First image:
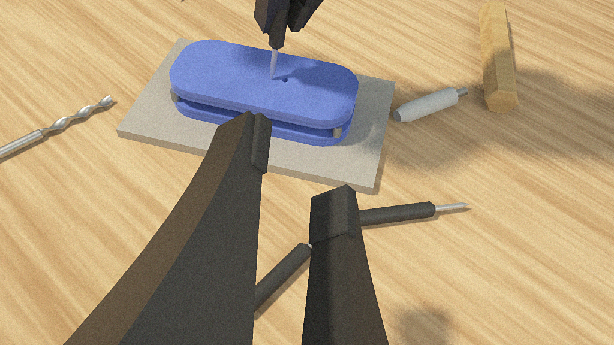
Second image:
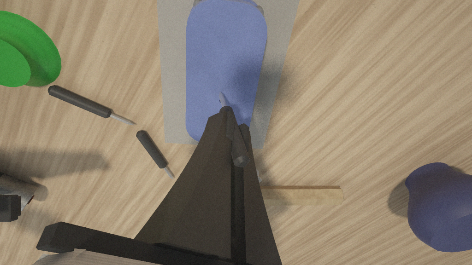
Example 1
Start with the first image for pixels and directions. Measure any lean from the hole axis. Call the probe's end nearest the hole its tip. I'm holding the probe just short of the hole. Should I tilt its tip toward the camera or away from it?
Away from the camera.
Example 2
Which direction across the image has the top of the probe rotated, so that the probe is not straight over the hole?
Right
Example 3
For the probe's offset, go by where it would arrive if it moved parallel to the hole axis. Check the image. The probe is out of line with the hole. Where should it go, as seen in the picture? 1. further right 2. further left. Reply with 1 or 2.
1
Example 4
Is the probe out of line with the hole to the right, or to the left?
left
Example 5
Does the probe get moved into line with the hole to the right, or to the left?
right
